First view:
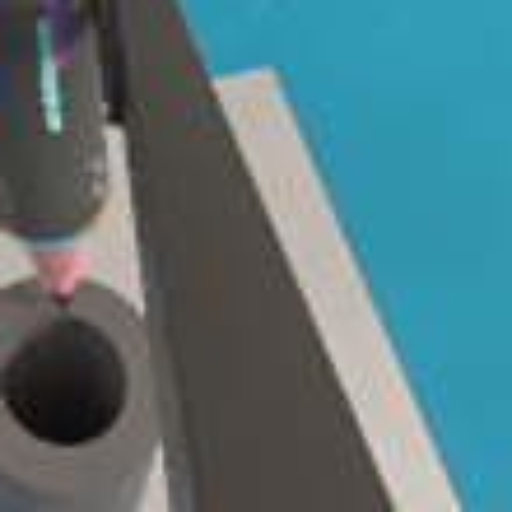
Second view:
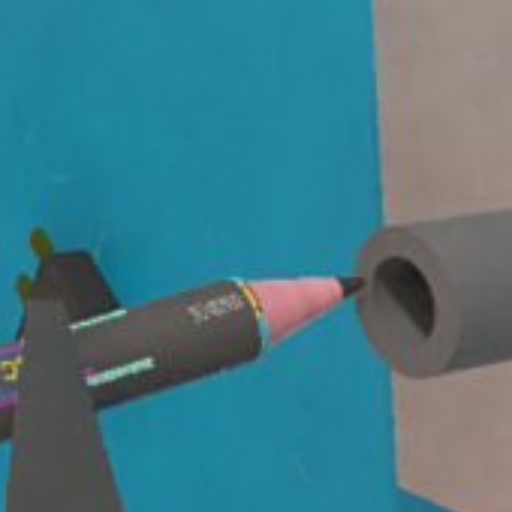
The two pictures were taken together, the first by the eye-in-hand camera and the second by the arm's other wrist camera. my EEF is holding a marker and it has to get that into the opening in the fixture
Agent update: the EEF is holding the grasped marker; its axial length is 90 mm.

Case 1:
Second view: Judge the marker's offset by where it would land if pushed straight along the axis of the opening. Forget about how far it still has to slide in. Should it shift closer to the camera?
Yes

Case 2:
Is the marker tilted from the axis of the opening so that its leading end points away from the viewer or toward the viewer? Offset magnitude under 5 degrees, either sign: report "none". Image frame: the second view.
Toward

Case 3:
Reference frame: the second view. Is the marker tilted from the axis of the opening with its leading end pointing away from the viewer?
No

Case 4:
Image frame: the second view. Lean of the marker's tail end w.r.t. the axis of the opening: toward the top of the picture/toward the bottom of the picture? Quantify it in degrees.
Down, 6 degrees
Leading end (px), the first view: [63, 304]
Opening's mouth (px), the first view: [62, 378]
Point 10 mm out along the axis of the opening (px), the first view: [73, 333]
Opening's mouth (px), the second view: [402, 301]
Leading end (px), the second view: [364, 281]
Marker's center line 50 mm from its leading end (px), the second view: [69, 372]
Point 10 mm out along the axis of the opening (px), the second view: [349, 311]
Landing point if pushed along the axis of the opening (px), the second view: [370, 280]
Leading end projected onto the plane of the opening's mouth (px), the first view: [62, 310]

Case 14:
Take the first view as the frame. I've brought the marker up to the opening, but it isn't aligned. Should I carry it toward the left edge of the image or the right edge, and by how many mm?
The right edge, 1.6 mm

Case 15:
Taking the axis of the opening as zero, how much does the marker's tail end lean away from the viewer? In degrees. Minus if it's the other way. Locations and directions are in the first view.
1
